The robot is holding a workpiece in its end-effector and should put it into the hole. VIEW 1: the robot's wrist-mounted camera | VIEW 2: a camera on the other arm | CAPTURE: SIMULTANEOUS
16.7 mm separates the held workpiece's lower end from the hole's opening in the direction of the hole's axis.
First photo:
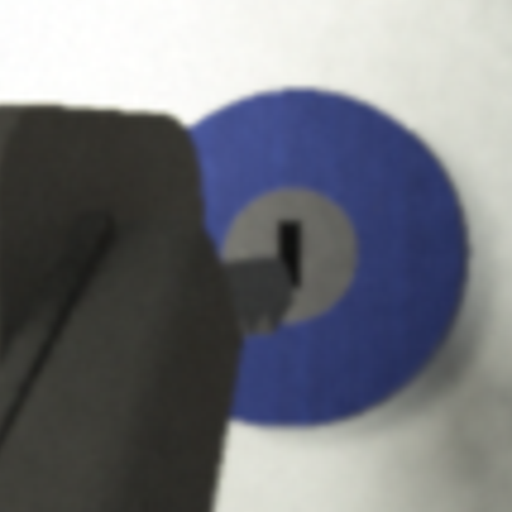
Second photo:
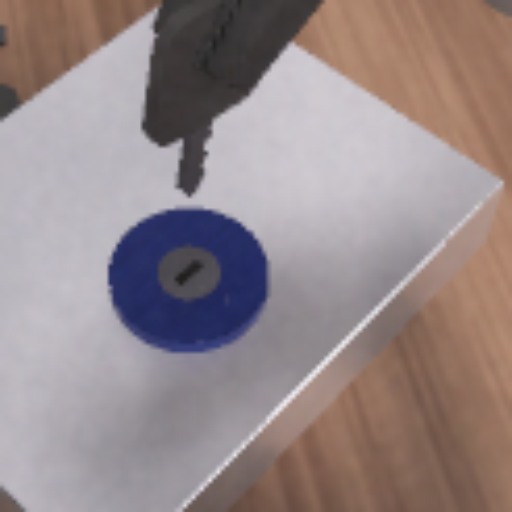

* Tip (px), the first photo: [281, 292]
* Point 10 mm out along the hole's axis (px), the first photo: [253, 244]
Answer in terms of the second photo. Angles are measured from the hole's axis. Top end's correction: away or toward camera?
toward
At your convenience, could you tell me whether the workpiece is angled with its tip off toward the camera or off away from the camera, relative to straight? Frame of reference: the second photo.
Toward
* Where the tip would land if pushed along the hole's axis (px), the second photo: [189, 244]
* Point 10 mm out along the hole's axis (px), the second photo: [188, 242]
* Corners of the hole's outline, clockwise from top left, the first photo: [278, 221], [301, 219], [302, 289], [279, 290]
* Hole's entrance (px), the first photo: [290, 255]
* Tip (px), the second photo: [189, 192]
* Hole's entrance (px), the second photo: [188, 272]
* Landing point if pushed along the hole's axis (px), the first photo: [339, 304]
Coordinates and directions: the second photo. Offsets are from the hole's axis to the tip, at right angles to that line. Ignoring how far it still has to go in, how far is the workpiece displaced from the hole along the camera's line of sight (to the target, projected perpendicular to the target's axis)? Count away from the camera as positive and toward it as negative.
+6.4 mm
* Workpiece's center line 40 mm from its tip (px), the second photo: [218, 22]
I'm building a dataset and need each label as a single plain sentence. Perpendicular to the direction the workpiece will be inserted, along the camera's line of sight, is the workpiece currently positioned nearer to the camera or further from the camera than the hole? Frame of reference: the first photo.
It is positioned nearer to the camera.
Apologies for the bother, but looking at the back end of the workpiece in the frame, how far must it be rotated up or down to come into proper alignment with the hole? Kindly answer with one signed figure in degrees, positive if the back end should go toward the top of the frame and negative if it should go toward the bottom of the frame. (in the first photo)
+9°
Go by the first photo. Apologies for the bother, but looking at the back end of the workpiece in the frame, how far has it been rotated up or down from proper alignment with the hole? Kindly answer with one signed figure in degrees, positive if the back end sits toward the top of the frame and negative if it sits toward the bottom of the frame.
-9°
